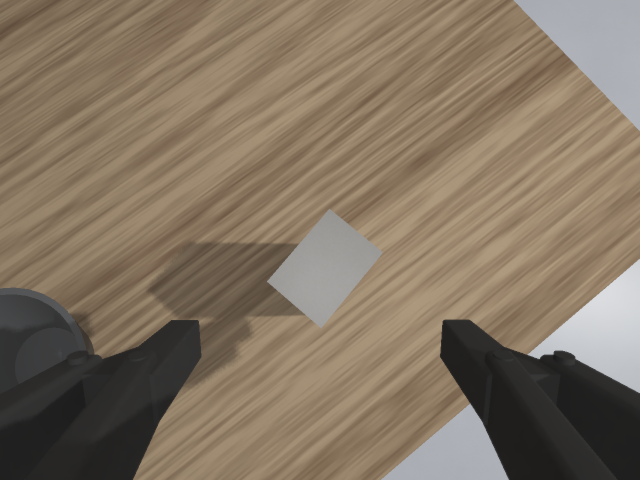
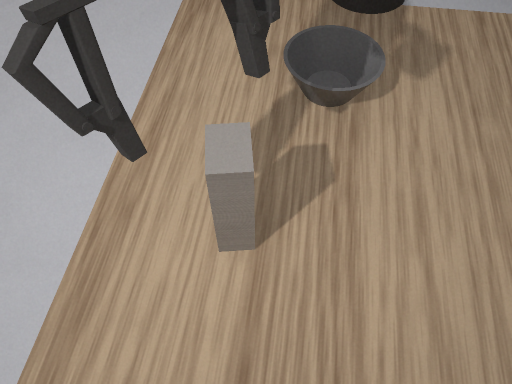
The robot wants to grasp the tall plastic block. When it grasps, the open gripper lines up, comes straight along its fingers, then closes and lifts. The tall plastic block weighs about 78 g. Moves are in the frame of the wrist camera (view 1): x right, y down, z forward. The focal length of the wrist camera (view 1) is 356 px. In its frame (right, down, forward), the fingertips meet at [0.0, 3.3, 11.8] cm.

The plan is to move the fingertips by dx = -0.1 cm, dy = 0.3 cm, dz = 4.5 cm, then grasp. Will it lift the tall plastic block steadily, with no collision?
No.

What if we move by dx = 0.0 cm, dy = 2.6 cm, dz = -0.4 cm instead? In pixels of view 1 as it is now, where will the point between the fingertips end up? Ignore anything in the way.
[320, 423]

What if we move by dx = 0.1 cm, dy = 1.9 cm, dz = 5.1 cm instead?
[323, 348]

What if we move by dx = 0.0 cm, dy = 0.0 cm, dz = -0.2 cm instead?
[320, 340]

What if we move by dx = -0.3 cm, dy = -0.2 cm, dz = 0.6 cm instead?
[312, 328]

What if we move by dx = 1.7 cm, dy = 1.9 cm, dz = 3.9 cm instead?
[358, 357]

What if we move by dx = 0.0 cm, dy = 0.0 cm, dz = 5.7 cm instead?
[320, 306]
